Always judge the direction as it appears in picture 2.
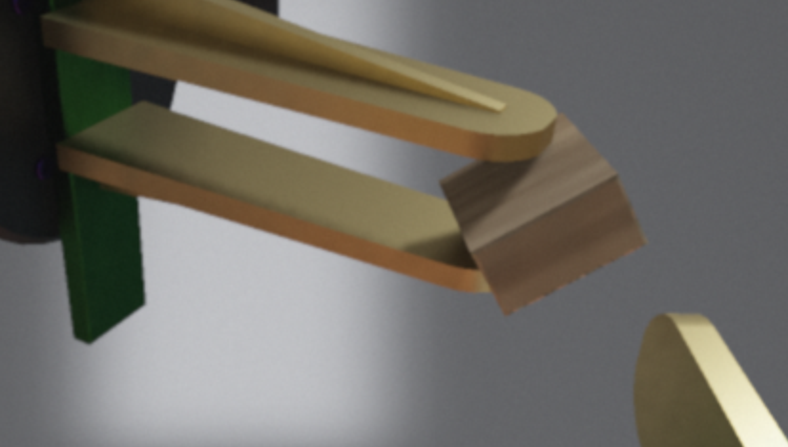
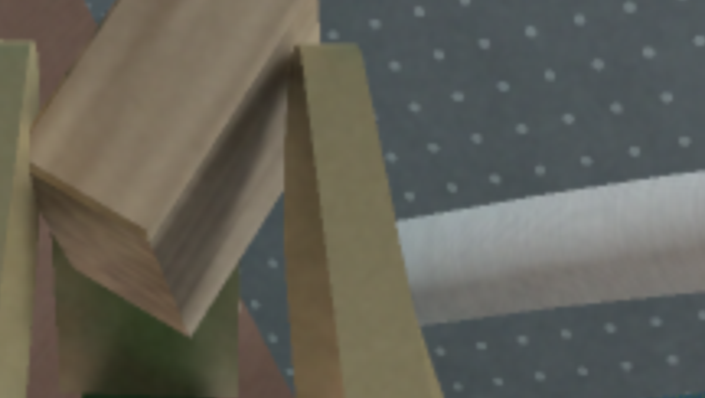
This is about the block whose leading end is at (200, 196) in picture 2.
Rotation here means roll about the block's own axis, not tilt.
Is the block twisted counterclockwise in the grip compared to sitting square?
no
